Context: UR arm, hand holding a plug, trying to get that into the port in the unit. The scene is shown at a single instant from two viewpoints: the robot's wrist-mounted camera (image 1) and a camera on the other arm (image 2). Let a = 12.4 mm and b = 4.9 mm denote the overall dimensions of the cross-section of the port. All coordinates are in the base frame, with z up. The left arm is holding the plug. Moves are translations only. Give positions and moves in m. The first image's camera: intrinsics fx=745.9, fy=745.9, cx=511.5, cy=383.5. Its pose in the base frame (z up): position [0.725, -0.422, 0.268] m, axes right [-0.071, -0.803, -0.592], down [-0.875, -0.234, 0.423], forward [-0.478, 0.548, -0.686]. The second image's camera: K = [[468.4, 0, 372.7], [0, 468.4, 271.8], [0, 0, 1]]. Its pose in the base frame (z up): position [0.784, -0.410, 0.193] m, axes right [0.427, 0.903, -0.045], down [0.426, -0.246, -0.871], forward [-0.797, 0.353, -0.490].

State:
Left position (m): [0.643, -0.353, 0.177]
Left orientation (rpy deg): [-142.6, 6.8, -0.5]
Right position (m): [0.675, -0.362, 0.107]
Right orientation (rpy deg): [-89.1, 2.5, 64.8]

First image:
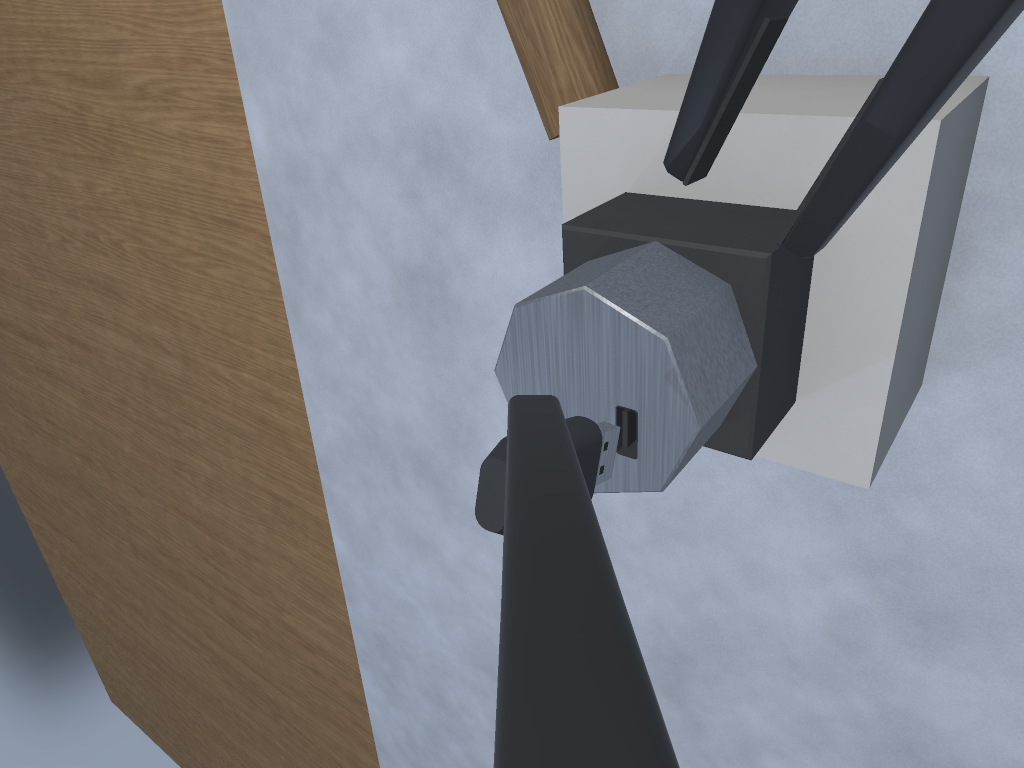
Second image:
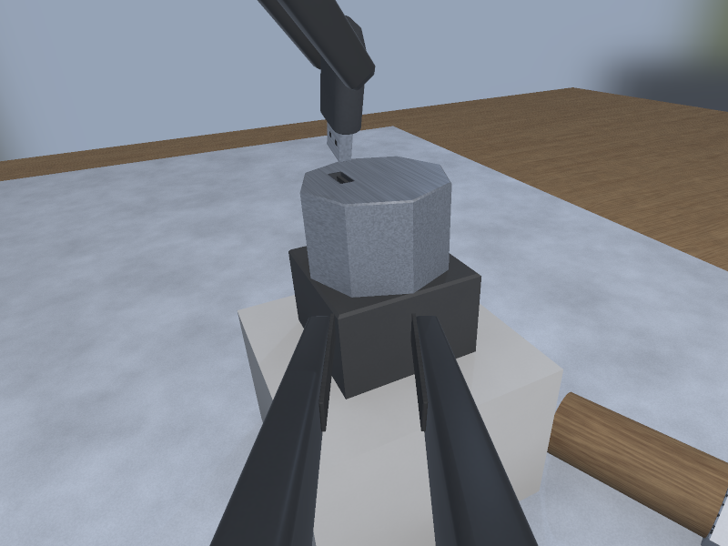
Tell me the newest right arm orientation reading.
[-89.1, 2.5, 64.8]
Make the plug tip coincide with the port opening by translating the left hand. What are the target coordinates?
[0.642, -0.353, 0.168]
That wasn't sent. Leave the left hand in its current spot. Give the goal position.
[0.643, -0.353, 0.177]
